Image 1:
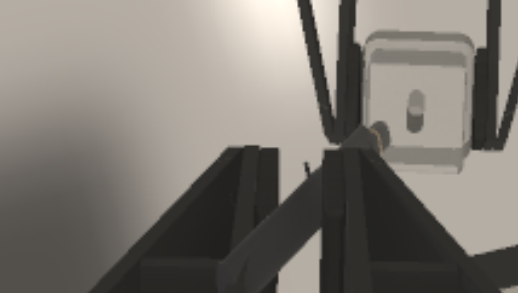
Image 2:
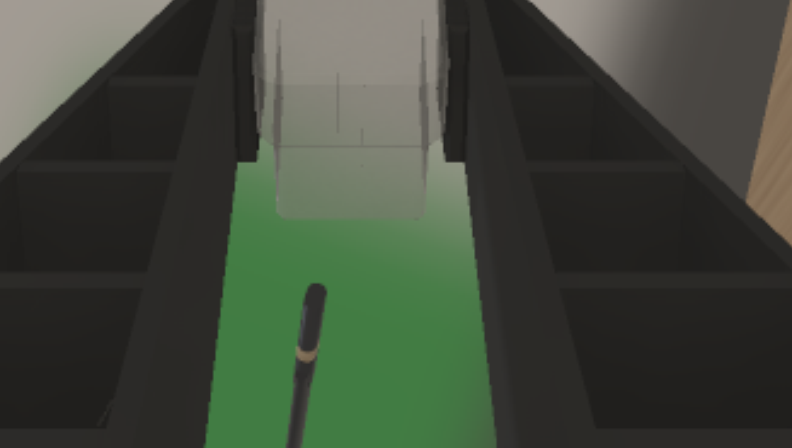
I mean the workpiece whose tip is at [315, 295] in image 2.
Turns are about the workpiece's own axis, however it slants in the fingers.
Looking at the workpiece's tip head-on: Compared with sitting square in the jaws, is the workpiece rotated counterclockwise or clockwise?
clockwise
